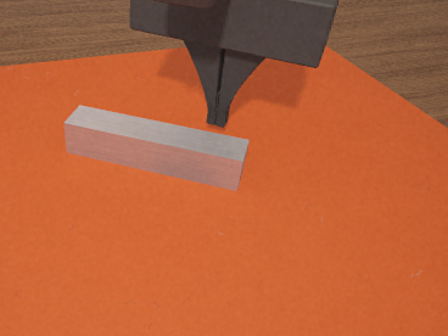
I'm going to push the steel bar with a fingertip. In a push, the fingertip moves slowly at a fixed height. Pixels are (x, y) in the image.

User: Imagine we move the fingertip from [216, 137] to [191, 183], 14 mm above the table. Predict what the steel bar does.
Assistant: It slides, and turns clockwise by about 40° (seen from above).

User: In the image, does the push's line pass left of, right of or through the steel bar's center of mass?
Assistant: Right of it

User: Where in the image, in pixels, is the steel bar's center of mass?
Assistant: [155, 146]

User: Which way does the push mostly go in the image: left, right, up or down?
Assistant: down
